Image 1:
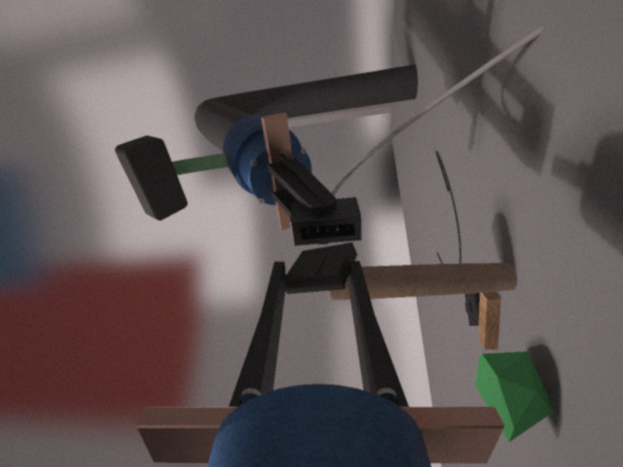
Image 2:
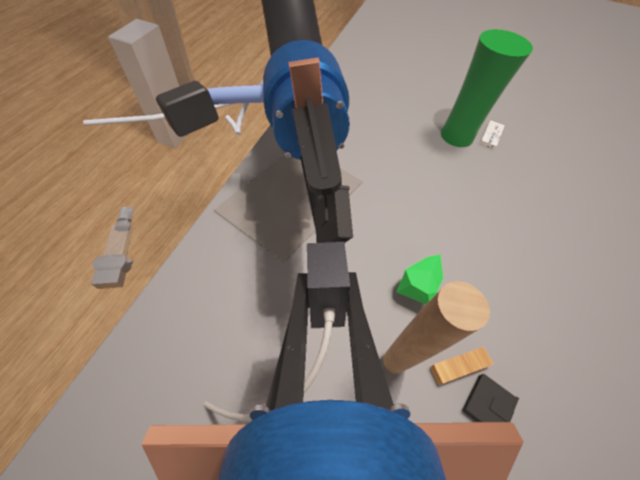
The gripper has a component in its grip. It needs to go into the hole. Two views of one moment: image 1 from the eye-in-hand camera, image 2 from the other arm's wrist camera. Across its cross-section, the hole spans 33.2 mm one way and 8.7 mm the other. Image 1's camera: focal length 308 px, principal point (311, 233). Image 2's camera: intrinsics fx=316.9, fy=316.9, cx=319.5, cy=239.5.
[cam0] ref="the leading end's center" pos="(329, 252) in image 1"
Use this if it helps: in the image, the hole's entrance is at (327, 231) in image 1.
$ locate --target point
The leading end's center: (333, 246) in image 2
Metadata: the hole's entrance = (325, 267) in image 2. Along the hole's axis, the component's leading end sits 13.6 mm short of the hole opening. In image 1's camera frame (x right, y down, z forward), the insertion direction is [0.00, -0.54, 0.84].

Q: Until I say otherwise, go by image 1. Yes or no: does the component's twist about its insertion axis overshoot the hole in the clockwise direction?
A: No
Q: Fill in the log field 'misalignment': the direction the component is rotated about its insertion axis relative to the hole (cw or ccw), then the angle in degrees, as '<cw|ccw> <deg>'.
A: ccw 19
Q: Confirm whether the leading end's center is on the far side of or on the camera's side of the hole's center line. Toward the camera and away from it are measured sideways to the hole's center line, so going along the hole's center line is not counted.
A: Far side
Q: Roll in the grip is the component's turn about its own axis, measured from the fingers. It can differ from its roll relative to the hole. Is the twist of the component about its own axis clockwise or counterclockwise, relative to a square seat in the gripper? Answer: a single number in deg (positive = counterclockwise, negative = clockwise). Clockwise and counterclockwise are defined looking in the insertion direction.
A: 24
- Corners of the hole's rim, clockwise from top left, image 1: (299, 227), (355, 223), (355, 235), (301, 239)
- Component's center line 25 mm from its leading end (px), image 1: (313, 279)
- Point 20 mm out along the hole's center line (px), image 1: (329, 251)
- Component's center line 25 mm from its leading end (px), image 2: (330, 205)
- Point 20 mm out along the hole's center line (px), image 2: (323, 238)
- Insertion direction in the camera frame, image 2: [0.05, 0.78, -0.63]
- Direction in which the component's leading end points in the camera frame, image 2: [0.06, 0.95, -0.30]
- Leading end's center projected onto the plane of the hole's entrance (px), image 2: (335, 266)
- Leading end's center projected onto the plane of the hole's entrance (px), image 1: (328, 239)
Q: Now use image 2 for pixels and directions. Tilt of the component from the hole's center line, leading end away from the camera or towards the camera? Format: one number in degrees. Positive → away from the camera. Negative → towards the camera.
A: 21
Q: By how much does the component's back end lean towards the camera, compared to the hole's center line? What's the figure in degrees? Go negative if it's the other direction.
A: 21
